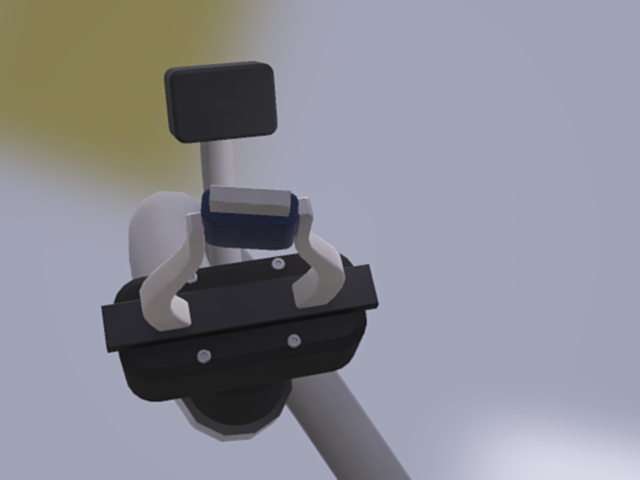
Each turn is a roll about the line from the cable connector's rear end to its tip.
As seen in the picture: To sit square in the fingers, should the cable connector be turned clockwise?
no

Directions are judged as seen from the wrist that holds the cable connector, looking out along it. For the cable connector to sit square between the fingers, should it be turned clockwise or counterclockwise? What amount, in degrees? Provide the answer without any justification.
clockwise, 13 degrees
